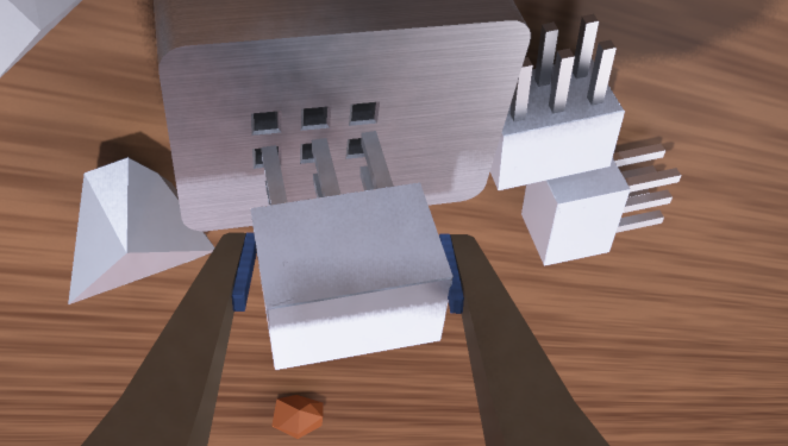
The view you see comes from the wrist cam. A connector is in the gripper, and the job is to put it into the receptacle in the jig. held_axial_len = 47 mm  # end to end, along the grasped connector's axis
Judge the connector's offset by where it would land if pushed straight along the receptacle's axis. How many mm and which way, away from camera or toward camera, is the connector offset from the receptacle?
1.7 mm away from the camera.
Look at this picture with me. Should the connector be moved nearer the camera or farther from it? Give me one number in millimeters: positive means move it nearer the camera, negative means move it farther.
+1.7 mm
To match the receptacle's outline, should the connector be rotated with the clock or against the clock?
with
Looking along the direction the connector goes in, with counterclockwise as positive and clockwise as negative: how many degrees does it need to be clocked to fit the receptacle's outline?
-4°
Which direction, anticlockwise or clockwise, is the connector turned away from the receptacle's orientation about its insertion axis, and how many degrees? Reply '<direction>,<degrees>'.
anticlockwise,4
